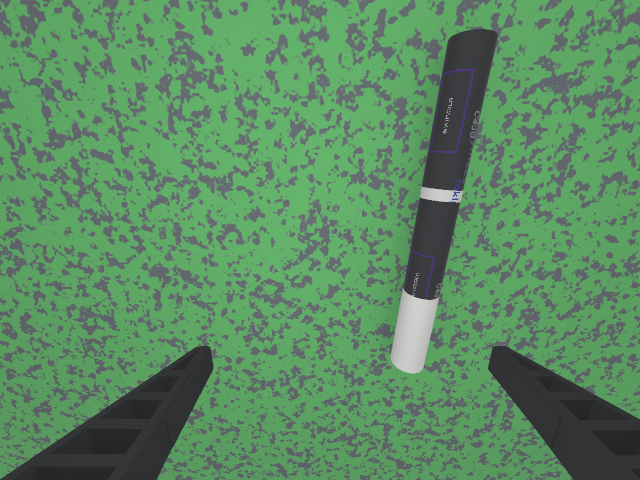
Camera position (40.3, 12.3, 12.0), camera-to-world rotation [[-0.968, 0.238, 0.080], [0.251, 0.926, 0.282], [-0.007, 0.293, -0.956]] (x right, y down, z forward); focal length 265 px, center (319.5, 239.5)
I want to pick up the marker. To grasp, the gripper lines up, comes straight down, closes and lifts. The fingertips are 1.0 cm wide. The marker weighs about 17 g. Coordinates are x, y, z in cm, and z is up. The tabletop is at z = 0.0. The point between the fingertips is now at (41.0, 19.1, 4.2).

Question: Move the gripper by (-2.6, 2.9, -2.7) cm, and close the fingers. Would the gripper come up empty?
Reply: Yes

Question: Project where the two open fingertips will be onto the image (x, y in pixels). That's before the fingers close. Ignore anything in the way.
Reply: (307, 354) and (515, 354)

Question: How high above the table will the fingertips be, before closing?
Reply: 1.5 cm

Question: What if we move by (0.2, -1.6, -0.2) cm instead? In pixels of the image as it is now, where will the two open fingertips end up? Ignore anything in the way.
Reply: (191, 317) and (476, 316)

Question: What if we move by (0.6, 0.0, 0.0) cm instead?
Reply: (195, 361) and (471, 361)

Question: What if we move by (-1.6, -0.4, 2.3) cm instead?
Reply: (228, 397) and (605, 398)

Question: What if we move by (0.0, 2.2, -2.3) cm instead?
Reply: (249, 359) and (462, 359)
